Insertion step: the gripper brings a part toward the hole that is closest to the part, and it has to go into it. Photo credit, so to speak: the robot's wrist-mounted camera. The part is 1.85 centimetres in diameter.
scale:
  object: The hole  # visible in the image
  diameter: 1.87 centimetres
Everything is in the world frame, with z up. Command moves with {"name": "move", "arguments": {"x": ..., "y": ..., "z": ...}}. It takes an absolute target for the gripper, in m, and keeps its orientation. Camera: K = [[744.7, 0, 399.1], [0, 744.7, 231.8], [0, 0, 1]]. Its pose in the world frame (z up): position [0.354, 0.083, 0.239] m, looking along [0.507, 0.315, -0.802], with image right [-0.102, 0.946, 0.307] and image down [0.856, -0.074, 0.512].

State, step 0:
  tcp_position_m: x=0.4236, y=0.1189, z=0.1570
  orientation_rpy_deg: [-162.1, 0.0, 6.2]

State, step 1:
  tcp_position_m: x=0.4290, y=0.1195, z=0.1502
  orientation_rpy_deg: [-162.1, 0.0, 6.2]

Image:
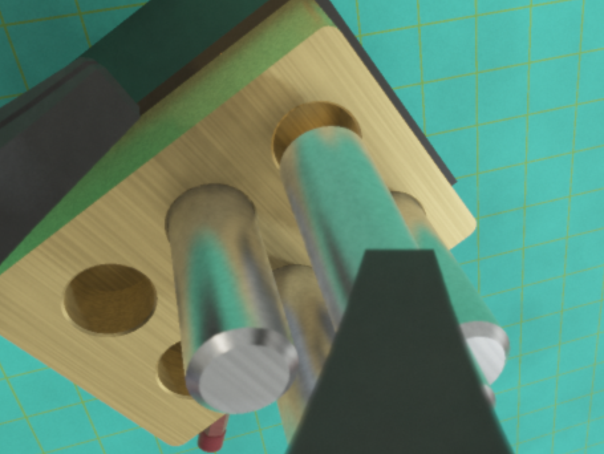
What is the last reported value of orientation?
[-162.1, 0.0, 6.2]
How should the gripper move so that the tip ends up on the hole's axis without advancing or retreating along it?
{"name": "move", "arguments": {"x": 0.4295, "y": 0.1204, "z": 0.1502}}
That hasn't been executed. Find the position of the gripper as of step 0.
x=0.4236, y=0.1189, z=0.1570
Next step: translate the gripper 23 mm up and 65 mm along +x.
{"name": "move", "arguments": {"x": 0.4940, "y": 0.1195, "z": 0.1732}}
